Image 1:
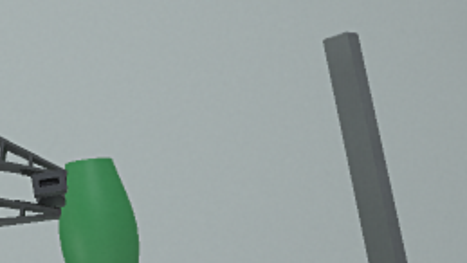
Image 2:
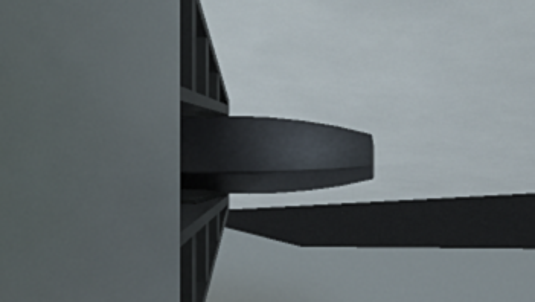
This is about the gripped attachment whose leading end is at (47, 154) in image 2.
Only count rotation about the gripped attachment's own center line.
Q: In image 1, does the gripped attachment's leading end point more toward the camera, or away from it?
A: Toward
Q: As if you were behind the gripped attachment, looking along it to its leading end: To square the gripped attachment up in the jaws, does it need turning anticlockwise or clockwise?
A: Anticlockwise
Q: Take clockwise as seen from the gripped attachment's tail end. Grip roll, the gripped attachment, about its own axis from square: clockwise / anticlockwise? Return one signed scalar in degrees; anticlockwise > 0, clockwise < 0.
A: -19.4
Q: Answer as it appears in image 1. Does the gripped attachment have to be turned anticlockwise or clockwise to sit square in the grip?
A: Clockwise
